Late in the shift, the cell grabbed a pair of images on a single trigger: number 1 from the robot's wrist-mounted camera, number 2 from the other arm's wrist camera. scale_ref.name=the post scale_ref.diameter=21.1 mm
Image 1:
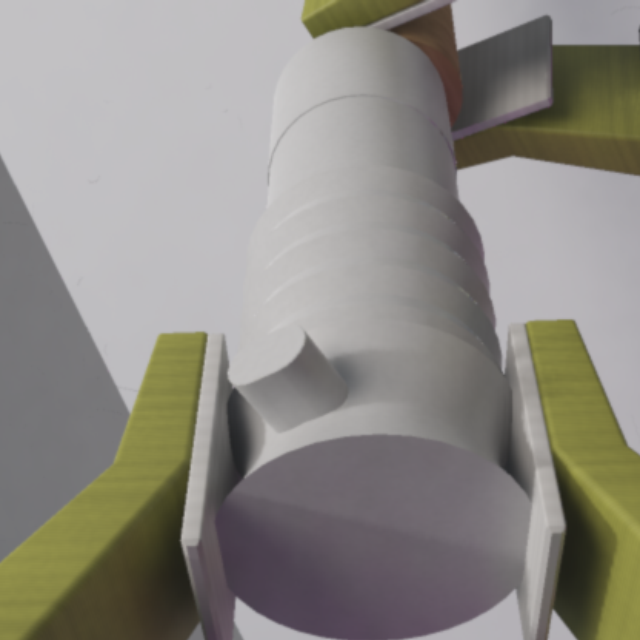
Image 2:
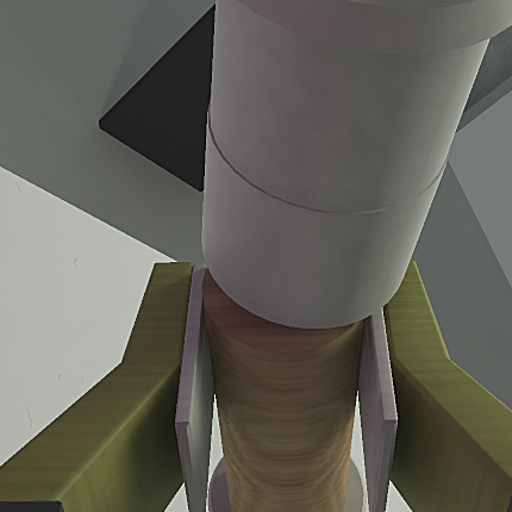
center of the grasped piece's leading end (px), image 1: (360, 109)
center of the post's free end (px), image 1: (394, 100)
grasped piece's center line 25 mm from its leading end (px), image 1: (363, 200)
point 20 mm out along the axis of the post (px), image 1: (400, 185)
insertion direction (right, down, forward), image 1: [-0.03, -0.79, 0.61]
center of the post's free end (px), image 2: (285, 285)
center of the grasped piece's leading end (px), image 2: (305, 245)
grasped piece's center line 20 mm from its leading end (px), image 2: (329, 126)
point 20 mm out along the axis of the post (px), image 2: (284, 162)
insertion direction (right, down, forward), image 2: [-0.01, 0.63, 0.78]
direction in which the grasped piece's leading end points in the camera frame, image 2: [-0.13, 0.57, 0.81]
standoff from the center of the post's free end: 2.3 mm
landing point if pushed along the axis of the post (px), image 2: (304, 257)
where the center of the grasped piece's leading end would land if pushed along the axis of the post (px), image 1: (359, 100)
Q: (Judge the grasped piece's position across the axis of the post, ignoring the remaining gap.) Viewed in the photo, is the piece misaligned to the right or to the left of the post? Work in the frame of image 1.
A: Left
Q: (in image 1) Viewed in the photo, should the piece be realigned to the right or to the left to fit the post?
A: Right
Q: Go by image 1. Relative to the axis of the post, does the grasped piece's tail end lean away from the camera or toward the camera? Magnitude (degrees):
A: 8° toward
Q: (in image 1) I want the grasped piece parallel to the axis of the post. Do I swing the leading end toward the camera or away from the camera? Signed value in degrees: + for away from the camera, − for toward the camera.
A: -8
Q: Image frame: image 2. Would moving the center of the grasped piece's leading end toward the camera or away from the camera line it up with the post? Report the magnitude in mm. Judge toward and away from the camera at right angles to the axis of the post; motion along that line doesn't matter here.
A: 4.8 mm toward
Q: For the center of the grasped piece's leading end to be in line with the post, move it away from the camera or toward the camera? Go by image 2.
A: toward
